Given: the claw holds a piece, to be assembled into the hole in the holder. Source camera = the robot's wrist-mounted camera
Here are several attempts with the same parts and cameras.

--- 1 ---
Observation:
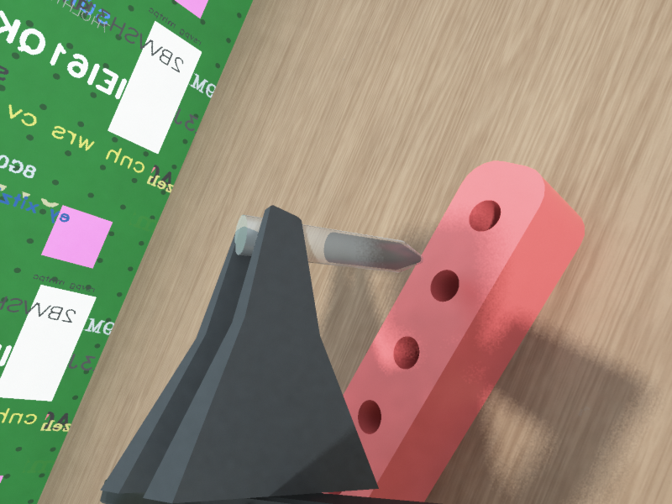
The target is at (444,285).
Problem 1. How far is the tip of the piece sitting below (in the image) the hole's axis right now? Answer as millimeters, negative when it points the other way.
-4

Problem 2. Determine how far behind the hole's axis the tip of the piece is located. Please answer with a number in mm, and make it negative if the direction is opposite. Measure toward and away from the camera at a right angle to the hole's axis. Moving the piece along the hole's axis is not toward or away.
4

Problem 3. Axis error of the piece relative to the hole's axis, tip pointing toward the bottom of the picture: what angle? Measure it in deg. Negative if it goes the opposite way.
-14

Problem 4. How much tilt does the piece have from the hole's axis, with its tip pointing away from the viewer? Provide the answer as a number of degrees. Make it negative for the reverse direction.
-5

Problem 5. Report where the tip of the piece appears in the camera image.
(420,259)

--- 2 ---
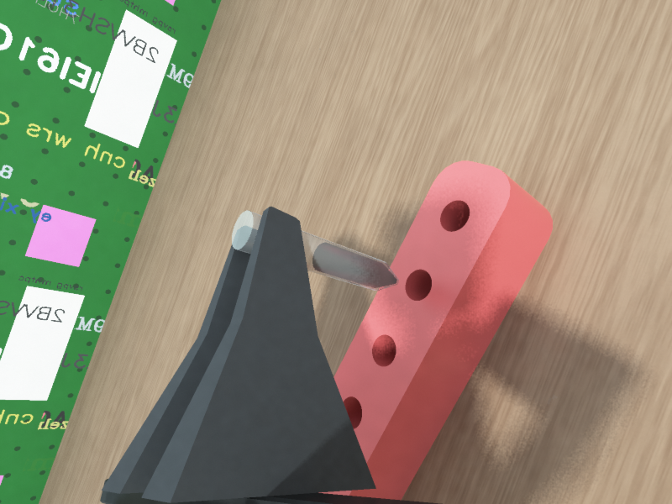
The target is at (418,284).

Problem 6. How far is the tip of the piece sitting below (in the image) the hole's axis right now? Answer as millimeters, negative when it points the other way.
1

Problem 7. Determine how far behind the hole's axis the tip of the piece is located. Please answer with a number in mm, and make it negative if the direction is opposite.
4

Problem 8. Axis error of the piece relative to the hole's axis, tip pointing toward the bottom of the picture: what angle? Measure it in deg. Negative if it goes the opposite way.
0

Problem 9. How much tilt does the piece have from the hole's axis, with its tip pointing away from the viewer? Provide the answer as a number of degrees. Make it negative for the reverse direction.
0

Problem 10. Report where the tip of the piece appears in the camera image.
(395,281)

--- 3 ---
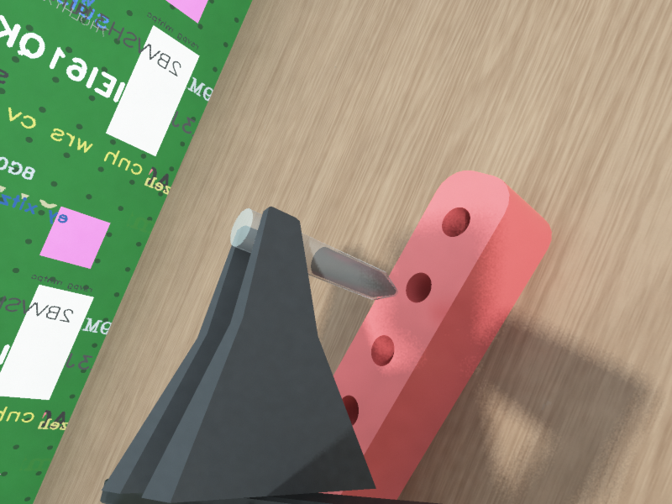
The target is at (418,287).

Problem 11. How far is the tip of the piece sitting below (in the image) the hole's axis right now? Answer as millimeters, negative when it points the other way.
5

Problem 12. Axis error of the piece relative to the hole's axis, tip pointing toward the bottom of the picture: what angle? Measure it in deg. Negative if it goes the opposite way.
1

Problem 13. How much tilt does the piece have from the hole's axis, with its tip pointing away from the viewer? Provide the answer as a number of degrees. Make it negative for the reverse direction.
0

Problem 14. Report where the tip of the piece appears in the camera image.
(395,292)

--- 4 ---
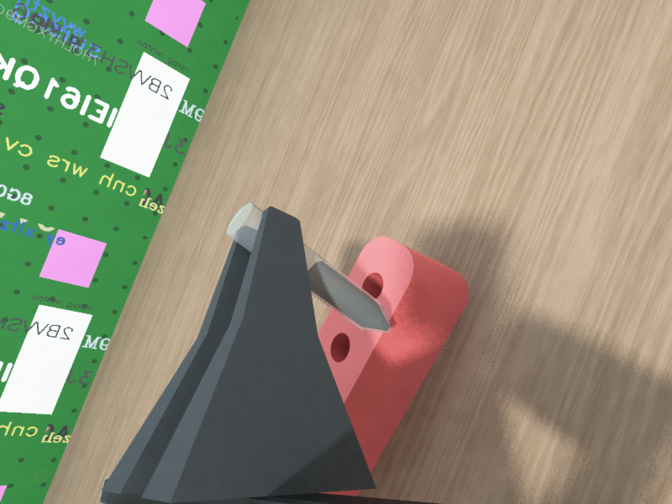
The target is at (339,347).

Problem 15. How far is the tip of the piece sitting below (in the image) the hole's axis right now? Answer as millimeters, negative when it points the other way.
-10

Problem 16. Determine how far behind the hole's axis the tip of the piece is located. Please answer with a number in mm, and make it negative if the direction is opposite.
-28

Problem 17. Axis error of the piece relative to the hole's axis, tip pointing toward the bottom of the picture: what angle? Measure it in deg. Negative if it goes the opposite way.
15

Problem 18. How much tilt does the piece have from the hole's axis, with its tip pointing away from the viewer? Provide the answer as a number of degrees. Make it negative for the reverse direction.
-2

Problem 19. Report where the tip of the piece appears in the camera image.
(388,329)

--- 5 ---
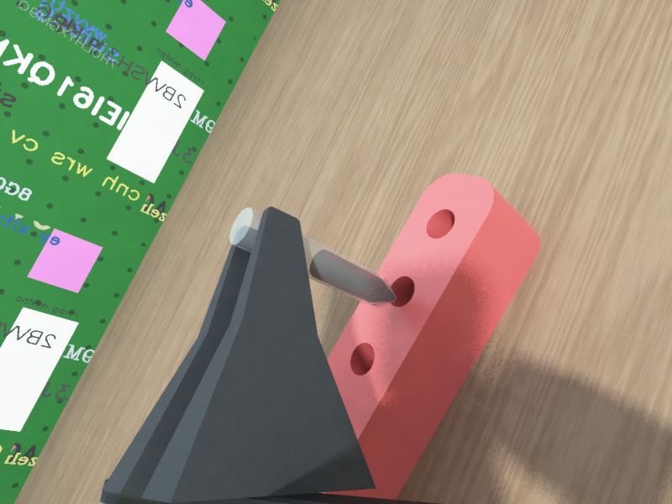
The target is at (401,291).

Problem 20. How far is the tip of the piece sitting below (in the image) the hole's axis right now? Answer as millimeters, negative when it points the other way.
3

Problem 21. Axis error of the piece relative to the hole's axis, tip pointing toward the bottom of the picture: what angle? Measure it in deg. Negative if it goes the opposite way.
-2

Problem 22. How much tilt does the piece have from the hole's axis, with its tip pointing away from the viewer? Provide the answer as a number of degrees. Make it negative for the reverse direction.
2

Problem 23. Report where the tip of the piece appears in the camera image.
(393,298)

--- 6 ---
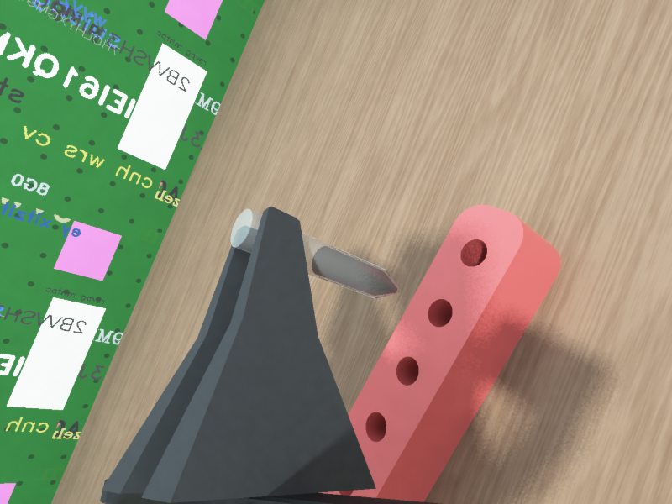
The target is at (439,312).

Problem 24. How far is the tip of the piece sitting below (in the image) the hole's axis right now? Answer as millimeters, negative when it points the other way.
-2

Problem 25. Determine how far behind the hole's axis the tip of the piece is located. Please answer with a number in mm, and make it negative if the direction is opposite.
-3

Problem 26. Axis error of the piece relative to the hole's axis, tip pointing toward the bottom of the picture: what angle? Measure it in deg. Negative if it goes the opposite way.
0

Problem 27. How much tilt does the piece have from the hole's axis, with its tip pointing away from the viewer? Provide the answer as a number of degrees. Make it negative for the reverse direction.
0

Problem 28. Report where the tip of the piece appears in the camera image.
(396,290)

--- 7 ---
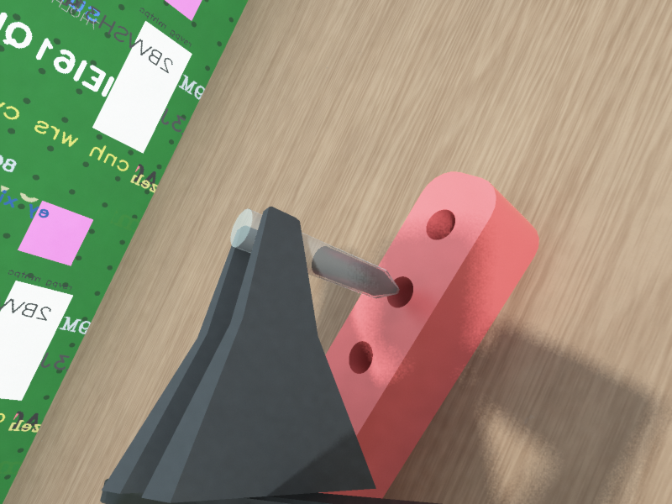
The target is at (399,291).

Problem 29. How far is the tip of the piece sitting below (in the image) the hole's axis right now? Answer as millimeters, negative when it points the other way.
0

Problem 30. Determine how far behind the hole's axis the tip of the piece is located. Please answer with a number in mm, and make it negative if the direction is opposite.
0

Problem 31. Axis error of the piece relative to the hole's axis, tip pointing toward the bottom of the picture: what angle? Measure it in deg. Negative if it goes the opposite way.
-3

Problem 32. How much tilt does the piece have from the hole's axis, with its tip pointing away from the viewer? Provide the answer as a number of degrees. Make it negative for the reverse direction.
-1

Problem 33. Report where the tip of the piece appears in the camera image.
(396,290)

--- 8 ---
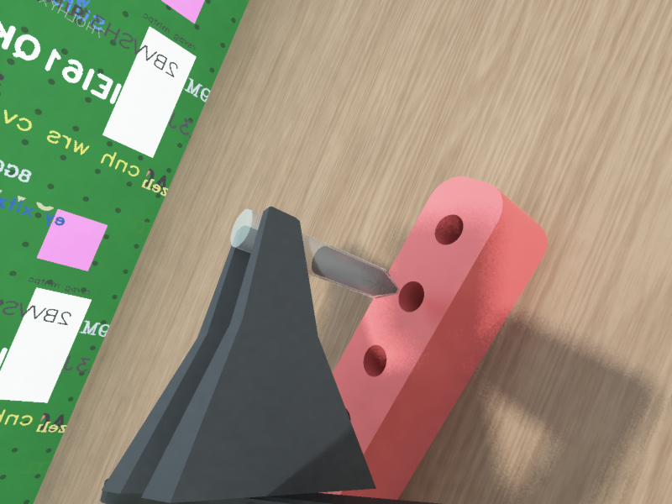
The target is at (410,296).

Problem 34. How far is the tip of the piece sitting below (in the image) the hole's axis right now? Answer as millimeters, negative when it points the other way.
0

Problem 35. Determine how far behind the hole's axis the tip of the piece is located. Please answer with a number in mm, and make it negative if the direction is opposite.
0

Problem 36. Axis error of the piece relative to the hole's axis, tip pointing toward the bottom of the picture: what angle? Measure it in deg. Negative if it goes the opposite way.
0

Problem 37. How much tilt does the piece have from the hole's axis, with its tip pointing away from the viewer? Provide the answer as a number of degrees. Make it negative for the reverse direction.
0

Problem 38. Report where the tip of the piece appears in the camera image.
(396,290)
